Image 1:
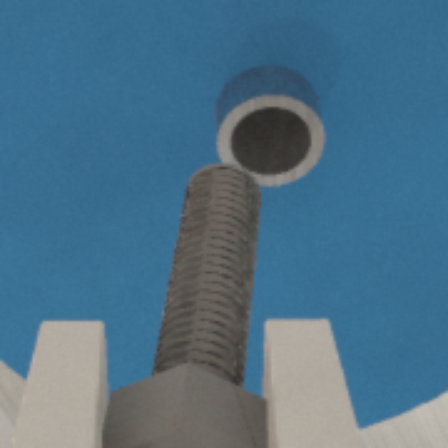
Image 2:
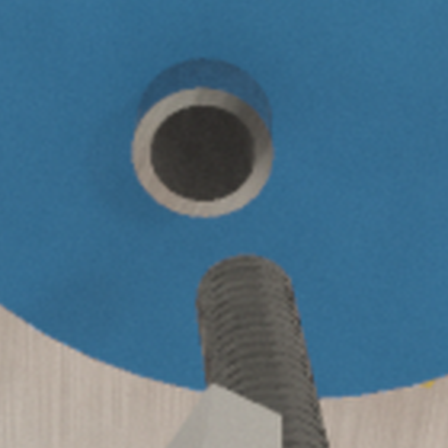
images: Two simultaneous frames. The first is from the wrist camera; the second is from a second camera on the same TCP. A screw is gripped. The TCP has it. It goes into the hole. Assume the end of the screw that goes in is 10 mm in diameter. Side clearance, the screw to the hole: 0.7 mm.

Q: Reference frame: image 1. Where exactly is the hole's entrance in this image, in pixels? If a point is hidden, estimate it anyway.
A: [270, 141]

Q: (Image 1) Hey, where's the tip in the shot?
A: [223, 193]

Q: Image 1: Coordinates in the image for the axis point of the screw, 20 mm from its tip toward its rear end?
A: [209, 292]

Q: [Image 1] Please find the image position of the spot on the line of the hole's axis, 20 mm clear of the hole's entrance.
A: [280, 225]

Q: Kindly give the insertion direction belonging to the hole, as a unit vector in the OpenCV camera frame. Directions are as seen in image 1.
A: [0.02, -0.59, 0.81]

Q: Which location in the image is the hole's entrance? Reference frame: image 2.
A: [202, 154]

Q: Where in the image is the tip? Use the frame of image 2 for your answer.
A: [243, 293]

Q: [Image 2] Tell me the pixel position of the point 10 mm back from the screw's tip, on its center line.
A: [254, 351]

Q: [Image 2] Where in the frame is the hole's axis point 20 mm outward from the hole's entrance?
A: [198, 241]

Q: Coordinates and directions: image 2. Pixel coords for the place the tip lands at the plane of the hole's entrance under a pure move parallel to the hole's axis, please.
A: [243, 211]

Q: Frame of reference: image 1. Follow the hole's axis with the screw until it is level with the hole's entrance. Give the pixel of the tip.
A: [219, 119]

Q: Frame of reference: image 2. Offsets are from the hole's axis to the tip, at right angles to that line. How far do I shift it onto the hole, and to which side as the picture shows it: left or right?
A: 4.6 mm to the left

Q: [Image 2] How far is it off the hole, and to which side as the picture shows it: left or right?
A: 4.6 mm to the right

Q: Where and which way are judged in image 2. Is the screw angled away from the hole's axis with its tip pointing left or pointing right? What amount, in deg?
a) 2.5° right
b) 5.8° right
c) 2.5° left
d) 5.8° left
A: d

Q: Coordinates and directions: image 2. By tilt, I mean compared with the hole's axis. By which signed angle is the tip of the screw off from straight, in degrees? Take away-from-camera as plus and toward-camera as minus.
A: -3.0°

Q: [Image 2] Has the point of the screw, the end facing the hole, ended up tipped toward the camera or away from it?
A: Toward the camera

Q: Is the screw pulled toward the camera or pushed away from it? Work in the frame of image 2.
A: pushed

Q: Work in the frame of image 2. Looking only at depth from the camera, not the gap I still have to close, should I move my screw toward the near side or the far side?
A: Toward the near side.

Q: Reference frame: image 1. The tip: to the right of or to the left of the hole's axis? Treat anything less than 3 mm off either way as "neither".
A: Left
